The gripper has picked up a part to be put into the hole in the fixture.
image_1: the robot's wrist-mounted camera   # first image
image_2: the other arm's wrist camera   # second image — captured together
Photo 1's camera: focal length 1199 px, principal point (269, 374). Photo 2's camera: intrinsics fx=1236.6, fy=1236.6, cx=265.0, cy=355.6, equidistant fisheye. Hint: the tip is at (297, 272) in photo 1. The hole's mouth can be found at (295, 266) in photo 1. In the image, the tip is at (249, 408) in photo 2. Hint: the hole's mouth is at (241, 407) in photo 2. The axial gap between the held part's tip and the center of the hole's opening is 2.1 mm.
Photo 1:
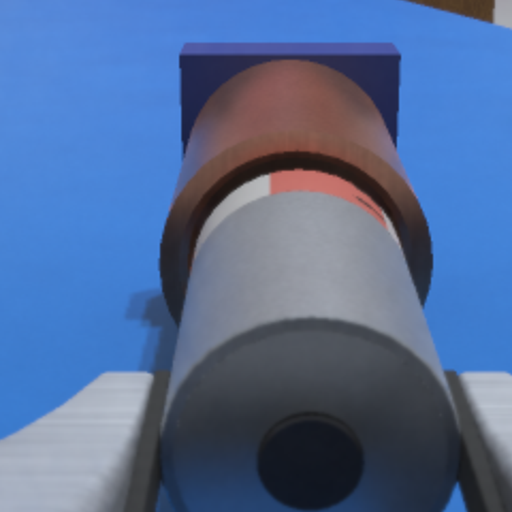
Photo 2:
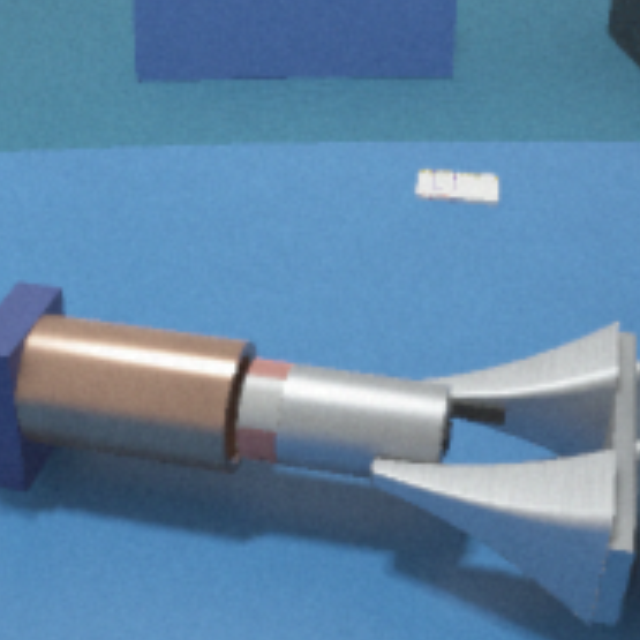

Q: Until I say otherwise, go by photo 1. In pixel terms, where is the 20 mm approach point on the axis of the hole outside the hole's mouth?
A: (299, 323)

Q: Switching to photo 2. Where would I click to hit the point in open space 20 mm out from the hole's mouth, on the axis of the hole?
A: (318, 419)

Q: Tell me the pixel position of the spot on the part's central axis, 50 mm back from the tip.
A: (444, 437)

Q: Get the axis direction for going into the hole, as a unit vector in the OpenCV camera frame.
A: [-0.97, -0.13, 0.21]

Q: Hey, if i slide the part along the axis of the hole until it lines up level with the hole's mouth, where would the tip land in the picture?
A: (241, 407)

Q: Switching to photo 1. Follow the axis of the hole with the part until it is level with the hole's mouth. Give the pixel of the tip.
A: (297, 267)

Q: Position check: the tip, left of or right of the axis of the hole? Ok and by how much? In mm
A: Right, 0.2 mm
